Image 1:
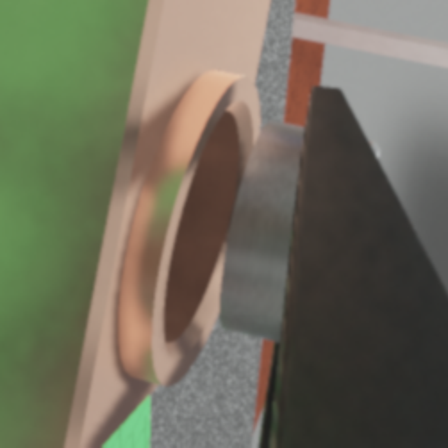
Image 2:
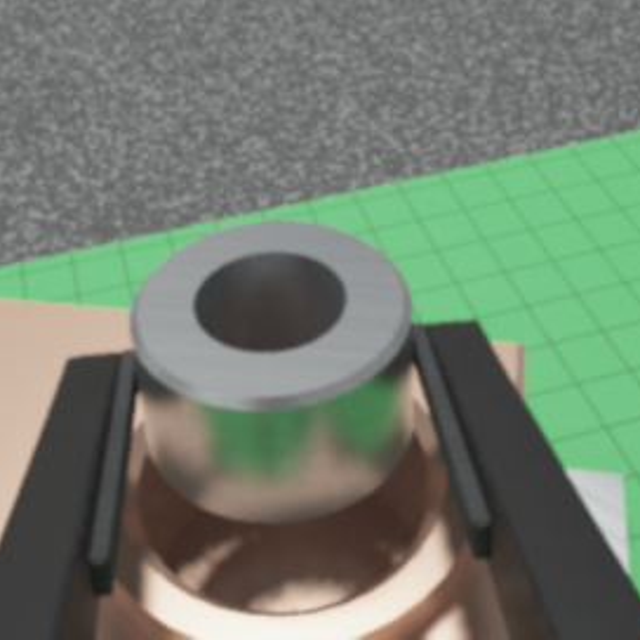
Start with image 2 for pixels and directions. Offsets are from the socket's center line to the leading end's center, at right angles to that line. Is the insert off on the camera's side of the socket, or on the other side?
the other side

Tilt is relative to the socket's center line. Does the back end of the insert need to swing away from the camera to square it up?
No

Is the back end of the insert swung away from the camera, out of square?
Yes

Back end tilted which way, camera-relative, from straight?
Away from the camera.
